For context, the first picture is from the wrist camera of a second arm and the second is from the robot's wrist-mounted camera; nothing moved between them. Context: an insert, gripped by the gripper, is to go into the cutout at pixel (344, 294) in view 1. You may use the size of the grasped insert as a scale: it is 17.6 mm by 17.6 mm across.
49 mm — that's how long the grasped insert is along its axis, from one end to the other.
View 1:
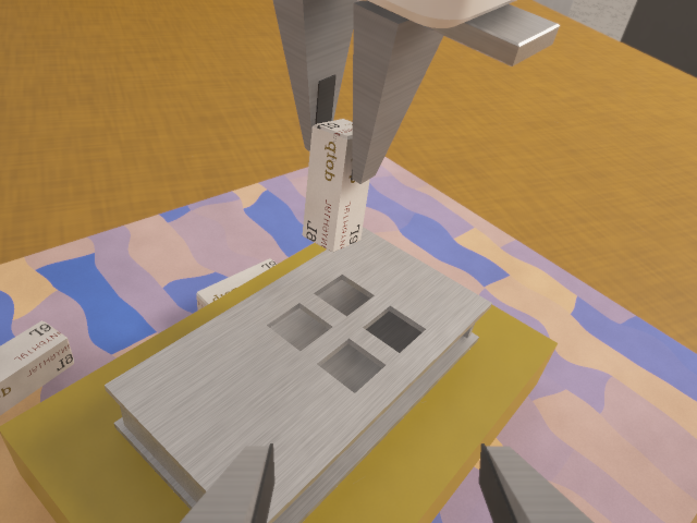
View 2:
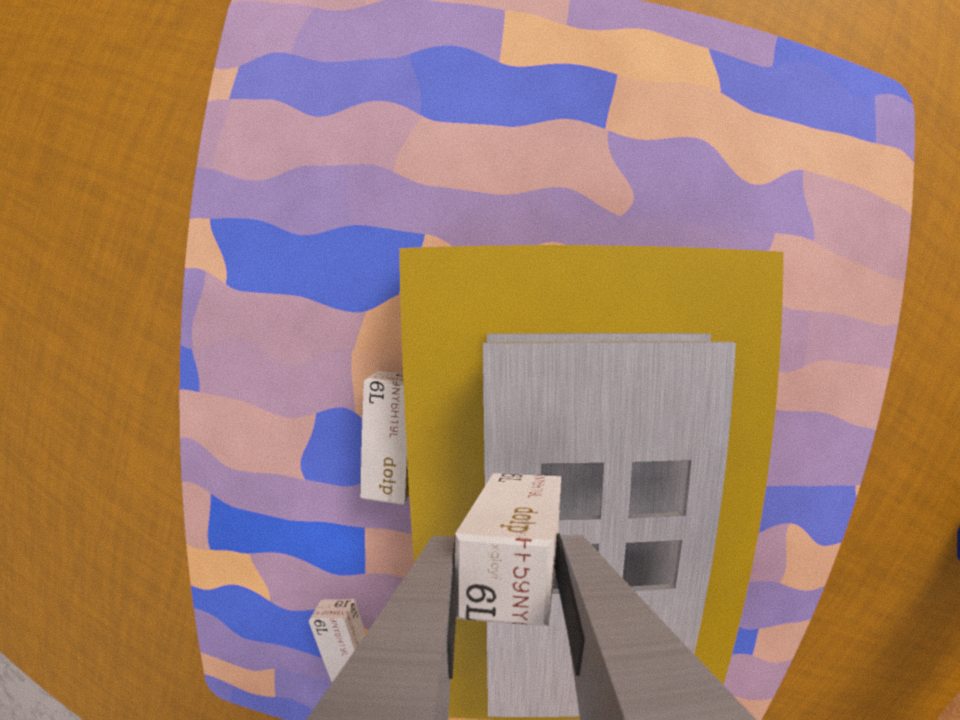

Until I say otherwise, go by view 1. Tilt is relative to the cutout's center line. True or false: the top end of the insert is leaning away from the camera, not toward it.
True

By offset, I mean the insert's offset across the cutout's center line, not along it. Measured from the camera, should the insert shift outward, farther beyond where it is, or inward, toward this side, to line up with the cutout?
Inward

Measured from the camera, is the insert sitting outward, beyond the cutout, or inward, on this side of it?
Outward

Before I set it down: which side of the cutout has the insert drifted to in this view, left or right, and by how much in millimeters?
Left, 8.7 millimeters

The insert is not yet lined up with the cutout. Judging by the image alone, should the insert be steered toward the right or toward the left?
Toward the right
